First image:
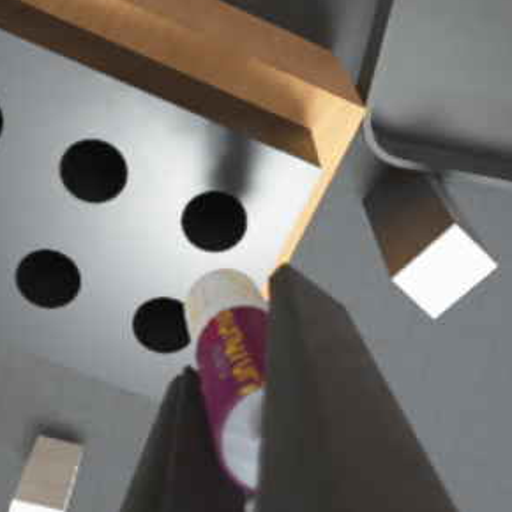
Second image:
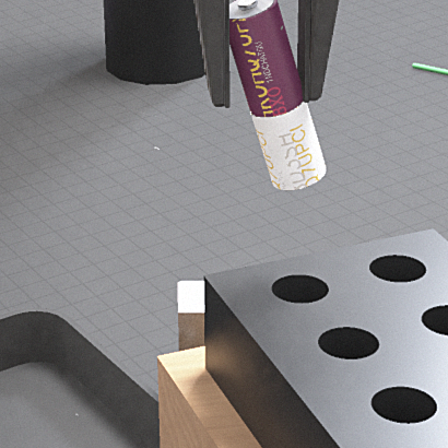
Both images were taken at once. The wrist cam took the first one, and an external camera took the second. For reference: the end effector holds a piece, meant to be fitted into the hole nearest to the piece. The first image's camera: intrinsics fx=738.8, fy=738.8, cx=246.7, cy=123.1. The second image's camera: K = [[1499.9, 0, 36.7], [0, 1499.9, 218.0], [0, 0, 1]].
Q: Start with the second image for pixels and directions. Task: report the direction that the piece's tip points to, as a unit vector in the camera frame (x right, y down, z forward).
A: [0.33, 0.83, 0.46]

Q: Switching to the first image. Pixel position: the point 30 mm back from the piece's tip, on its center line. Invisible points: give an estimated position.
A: [249, 370]

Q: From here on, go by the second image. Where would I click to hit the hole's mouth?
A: [300, 288]

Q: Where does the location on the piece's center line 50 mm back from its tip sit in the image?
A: [248, 6]

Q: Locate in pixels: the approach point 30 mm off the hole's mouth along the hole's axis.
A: [302, 189]

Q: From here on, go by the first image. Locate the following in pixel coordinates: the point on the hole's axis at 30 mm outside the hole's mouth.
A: [206, 289]

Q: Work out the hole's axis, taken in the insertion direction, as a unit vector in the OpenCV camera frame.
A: [0.00, -0.28, 0.96]

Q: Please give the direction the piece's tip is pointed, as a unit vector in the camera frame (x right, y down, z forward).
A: [-0.16, -0.07, 0.99]

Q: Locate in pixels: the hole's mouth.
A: [214, 222]

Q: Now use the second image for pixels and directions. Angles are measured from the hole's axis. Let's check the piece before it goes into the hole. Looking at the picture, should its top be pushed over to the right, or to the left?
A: Right

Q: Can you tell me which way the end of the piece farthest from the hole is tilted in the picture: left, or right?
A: Left

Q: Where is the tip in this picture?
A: [299, 176]

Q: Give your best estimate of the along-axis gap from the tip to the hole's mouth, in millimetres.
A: 31.7 mm

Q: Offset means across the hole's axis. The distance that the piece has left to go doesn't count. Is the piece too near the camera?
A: No

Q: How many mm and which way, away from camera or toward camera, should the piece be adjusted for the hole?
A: 3.9 mm toward the camera.

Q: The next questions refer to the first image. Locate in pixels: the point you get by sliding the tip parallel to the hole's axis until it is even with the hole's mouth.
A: [228, 232]

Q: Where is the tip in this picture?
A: [223, 305]

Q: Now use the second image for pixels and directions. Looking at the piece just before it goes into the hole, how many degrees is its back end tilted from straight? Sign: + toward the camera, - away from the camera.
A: +4°

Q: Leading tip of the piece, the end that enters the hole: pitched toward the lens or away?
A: Away

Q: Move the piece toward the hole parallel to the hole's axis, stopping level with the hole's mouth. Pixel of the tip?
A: [297, 281]
